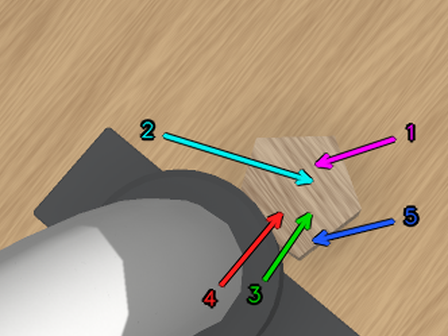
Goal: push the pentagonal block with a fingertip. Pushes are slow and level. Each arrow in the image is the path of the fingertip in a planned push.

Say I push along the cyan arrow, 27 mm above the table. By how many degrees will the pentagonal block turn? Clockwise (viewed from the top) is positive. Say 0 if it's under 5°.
31
